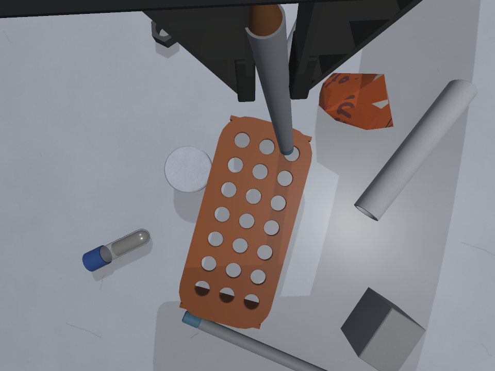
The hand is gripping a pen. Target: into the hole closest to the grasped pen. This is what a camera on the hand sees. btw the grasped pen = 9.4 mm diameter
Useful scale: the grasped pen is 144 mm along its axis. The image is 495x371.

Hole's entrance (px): x=291, y=153
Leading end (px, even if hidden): x=286, y=148
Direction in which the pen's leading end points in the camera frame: [0.17, 0.09, 0.98]

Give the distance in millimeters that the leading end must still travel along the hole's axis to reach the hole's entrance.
Unclear from nearly end-on: probably 0 to 13 mm. A look from the side would settle it.
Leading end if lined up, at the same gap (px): x=292, y=153
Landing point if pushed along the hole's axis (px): x=286, y=149

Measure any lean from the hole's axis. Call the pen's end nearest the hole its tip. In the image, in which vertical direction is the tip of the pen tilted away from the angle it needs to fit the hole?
Down

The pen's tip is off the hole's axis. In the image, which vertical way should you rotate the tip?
Up

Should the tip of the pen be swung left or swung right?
It should be swung left.

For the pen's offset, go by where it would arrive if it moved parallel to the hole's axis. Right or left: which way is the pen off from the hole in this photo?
It's off to the left.

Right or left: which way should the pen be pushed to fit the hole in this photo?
It should be pushed to the right.

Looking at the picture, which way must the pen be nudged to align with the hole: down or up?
Down

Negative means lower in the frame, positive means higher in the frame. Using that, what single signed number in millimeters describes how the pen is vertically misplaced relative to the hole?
+2.8 mm
